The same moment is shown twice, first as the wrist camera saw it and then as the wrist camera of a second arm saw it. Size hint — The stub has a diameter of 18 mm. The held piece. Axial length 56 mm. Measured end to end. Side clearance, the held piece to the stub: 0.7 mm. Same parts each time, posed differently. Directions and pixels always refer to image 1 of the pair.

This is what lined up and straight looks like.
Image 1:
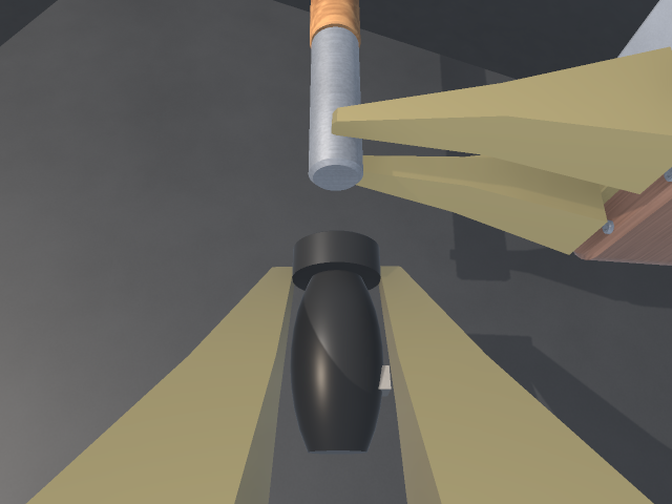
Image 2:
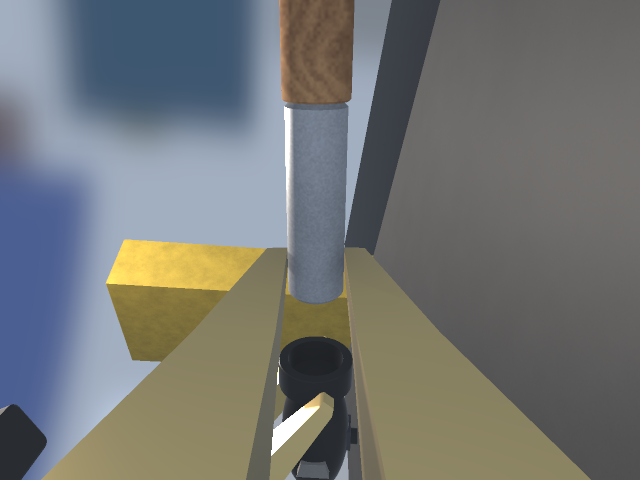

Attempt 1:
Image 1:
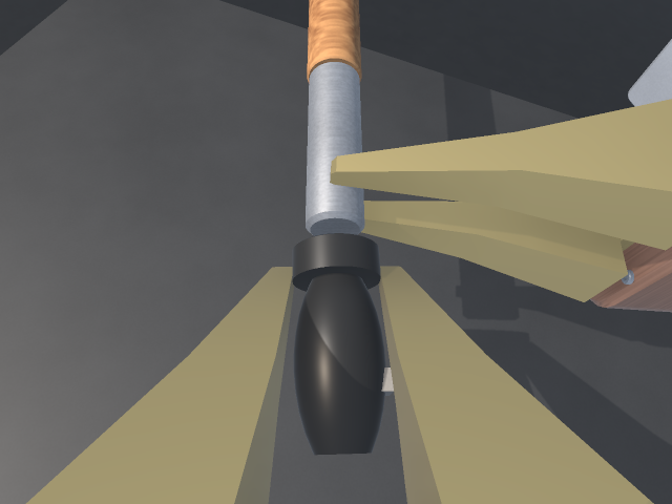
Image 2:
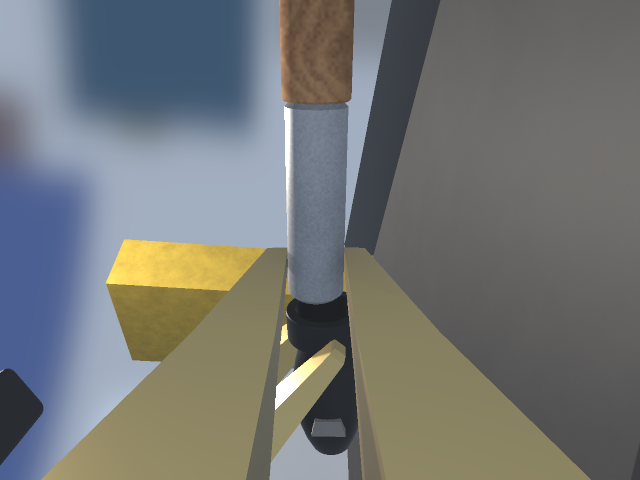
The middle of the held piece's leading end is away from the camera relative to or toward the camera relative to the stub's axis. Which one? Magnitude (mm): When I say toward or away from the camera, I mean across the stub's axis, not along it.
away, 3.0 mm
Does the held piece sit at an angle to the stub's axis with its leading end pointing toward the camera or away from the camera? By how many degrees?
toward, 3°
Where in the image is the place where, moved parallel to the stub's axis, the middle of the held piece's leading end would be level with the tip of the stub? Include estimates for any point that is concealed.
[335, 234]
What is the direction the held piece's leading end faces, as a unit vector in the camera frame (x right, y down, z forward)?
[-0.03, -0.92, 0.39]

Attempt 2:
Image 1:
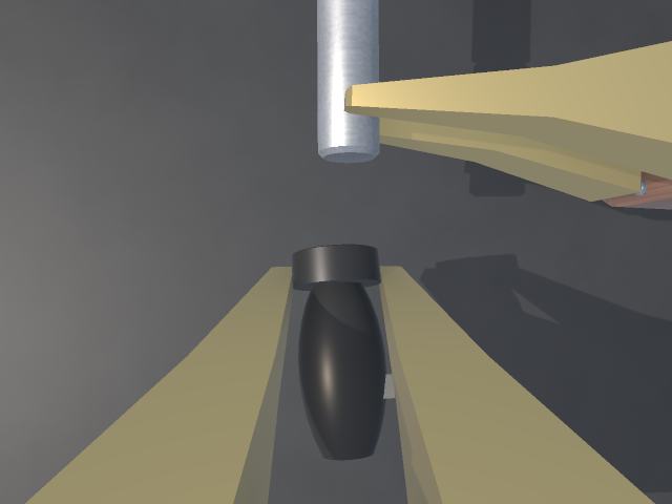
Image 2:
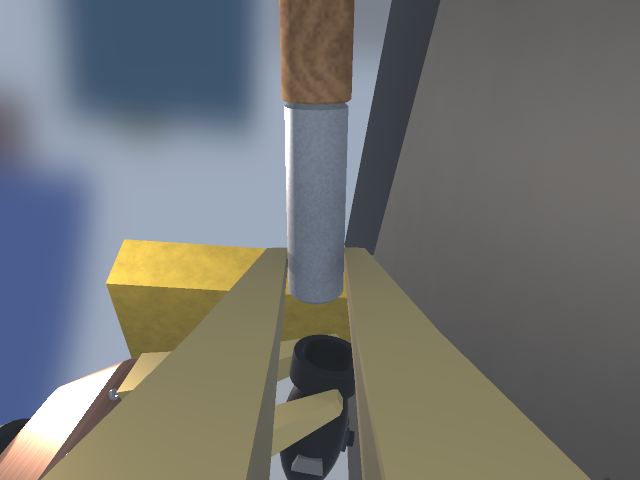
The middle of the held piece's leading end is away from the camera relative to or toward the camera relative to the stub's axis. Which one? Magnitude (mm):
away, 4.6 mm
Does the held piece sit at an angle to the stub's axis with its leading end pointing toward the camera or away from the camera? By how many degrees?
away, 10°
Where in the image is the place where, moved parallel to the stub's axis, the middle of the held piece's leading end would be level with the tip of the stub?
[334, 161]
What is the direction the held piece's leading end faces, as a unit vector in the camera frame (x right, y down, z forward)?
[-0.06, -0.98, 0.20]
